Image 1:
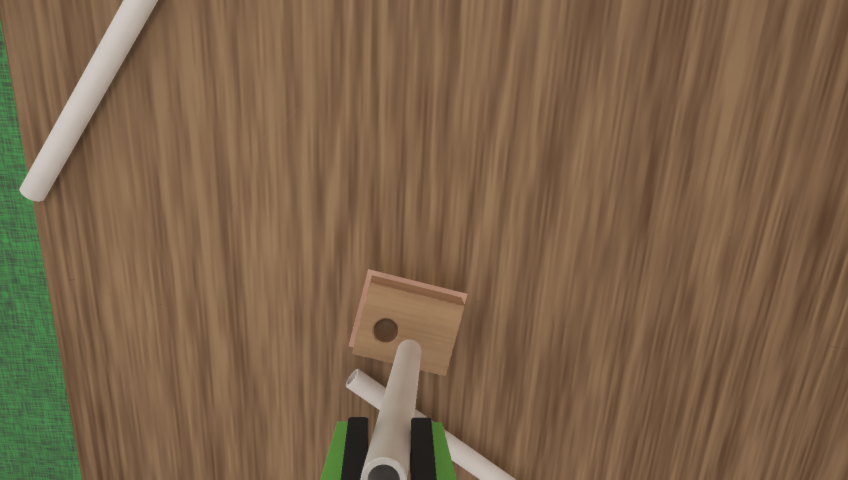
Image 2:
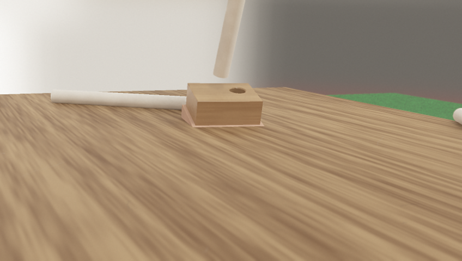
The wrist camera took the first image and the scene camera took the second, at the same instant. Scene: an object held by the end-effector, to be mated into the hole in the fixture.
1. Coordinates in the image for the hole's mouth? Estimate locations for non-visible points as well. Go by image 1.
(385, 331)
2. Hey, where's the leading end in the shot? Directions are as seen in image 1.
(409, 351)
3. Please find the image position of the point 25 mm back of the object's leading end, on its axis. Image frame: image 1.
(406, 364)
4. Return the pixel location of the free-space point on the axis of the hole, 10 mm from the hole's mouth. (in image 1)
(385, 337)
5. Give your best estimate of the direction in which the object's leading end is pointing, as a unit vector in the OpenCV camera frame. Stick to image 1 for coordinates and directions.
[0.02, -0.04, 1.00]
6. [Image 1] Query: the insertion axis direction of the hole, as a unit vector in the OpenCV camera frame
[-0.04, -0.15, 0.99]
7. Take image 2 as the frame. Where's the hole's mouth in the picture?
(237, 90)
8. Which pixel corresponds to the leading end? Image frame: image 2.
(220, 74)
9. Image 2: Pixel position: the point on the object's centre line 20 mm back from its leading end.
(226, 45)
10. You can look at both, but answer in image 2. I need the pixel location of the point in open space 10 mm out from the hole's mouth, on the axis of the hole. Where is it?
(239, 75)
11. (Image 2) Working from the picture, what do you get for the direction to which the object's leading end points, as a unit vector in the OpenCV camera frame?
[-0.20, 0.87, 0.46]
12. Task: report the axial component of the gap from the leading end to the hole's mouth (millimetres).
9
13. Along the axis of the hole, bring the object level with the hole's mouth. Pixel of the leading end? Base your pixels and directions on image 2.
(219, 88)
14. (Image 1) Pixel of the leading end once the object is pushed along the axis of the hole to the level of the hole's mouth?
(408, 344)
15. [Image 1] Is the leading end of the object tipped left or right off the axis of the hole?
Right
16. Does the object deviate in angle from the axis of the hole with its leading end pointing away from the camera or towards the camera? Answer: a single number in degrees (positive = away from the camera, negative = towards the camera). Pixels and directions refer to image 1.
6
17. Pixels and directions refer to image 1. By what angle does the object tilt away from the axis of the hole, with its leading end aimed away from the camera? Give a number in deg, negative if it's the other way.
6
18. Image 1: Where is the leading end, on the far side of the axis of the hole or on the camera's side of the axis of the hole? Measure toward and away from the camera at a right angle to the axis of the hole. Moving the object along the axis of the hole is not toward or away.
Far side
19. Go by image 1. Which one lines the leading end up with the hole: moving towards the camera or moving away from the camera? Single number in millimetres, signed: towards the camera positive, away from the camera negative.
6
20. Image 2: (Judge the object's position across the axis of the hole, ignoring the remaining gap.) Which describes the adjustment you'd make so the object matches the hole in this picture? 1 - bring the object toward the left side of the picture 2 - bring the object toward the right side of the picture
2
